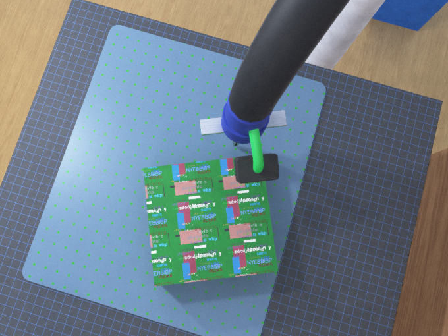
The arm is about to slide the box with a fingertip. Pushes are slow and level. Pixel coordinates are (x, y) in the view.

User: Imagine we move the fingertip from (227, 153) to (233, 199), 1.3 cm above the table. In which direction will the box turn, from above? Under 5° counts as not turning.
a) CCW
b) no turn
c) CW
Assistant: c
